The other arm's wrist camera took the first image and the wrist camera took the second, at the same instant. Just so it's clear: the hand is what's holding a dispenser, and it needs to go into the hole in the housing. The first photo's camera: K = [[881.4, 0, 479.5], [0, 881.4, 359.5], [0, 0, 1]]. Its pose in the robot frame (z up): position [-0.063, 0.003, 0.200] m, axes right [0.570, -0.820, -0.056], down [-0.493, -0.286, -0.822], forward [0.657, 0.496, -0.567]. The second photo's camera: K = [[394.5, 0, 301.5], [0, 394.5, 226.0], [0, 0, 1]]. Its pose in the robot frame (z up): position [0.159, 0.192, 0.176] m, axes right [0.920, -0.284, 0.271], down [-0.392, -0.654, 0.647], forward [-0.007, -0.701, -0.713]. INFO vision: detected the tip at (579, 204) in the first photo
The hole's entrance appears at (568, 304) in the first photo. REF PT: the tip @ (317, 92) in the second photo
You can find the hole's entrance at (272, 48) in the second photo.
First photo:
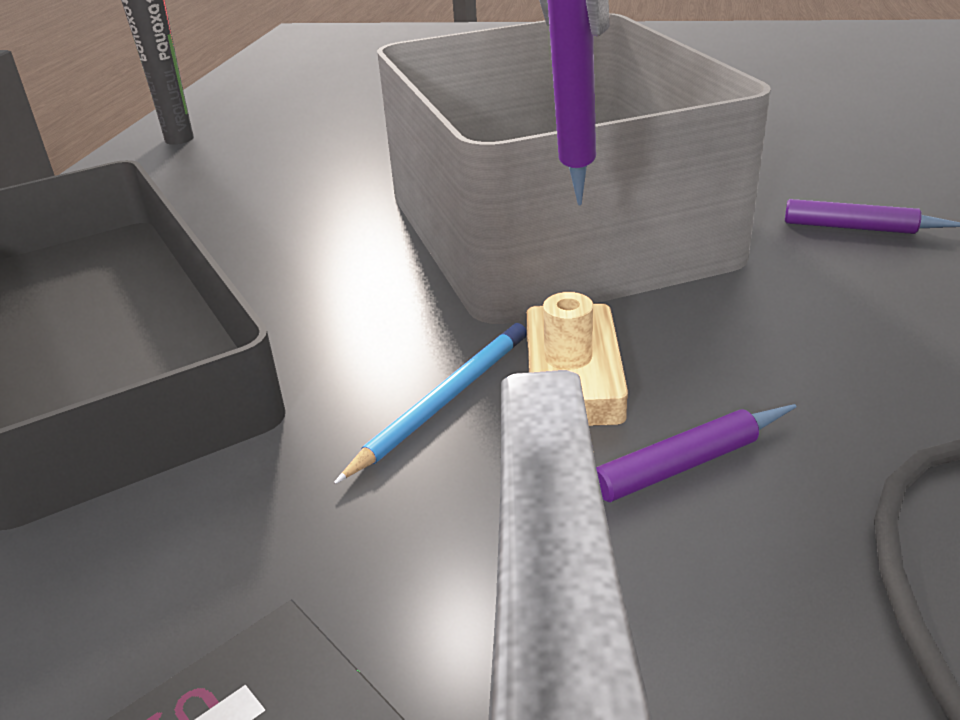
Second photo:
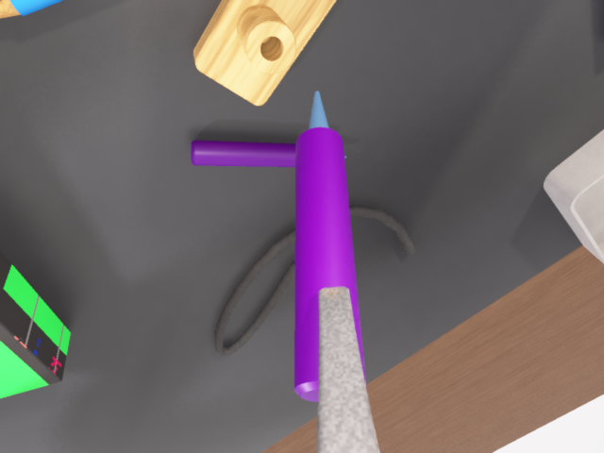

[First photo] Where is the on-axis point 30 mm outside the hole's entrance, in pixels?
(568, 228)
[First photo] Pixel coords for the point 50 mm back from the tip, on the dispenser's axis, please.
(573, 79)
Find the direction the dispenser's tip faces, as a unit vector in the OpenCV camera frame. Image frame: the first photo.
[0.13, 0.58, 0.80]
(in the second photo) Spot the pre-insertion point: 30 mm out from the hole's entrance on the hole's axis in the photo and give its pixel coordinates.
(294, 82)
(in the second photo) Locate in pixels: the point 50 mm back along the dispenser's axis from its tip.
(323, 240)
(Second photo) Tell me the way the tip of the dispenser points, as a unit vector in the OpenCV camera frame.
[-0.01, -0.81, 0.58]
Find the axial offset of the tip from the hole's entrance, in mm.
37.7 mm
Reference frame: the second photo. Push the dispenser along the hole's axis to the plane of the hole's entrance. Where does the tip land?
(285, 49)
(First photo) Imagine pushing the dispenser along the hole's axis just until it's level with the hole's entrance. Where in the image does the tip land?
(578, 300)
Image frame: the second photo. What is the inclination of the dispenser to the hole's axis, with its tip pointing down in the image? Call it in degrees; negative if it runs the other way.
-12
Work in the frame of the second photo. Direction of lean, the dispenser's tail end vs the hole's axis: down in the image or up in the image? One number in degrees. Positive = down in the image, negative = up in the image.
12
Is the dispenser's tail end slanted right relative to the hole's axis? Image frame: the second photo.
no
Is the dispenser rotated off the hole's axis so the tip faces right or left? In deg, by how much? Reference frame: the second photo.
right, 15 deg
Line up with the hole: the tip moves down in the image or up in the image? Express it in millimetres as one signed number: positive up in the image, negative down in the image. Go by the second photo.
0.6
